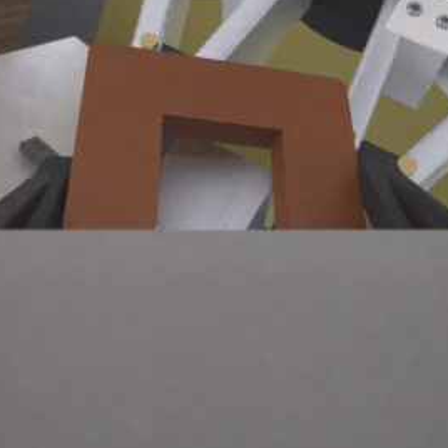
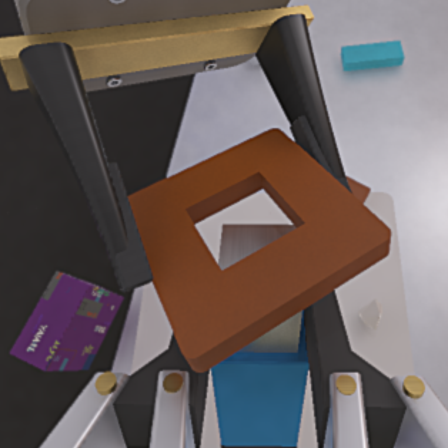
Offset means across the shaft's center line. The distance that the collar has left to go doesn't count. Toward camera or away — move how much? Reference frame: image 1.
3.3 mm away from the camera.
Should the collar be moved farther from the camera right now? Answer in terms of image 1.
Yes
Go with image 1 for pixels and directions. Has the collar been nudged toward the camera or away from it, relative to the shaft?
Toward it
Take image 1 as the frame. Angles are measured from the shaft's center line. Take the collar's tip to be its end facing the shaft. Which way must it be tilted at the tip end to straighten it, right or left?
right
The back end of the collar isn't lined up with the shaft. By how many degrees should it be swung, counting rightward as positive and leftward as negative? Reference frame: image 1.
-10°
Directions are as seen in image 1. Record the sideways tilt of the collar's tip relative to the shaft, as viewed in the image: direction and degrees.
Left, 10°
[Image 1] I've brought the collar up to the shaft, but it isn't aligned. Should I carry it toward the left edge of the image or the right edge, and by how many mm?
The left edge, 2.3 mm
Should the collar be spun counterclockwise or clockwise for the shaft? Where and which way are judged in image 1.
Clockwise
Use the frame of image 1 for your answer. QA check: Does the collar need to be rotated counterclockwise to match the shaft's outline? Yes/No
No
